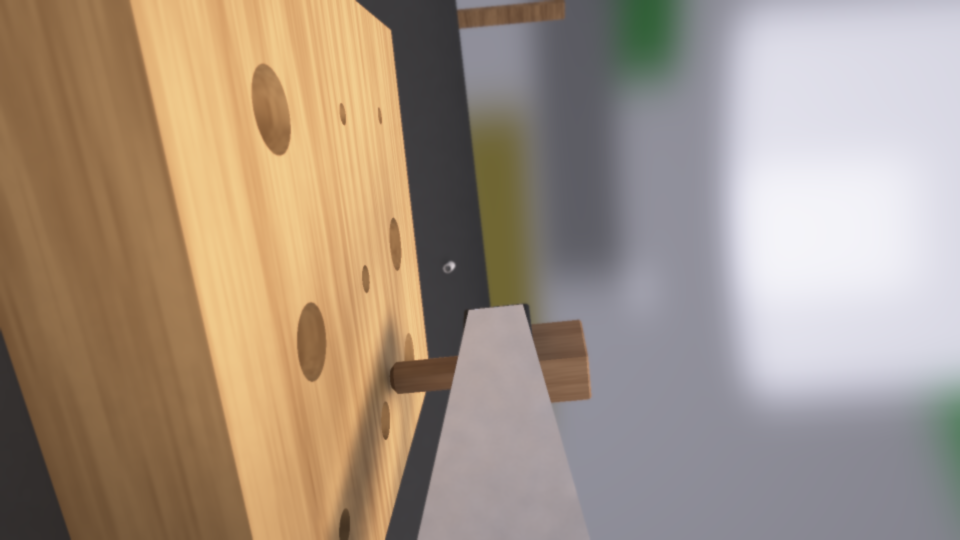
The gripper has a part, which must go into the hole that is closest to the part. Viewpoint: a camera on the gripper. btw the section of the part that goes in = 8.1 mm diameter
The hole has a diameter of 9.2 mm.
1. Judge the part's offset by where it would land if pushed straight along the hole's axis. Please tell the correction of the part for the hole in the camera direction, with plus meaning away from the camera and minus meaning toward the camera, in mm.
-2.7 mm

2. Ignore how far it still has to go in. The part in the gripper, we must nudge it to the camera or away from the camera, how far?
To the camera, 2.7 mm.

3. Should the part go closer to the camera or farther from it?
Closer

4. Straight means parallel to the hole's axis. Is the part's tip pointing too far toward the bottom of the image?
Yes

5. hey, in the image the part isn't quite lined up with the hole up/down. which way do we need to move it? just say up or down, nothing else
down

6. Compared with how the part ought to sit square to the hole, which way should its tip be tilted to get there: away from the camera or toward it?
Toward it

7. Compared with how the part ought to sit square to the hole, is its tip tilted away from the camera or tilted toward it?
Away from the camera

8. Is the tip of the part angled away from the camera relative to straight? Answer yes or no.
yes
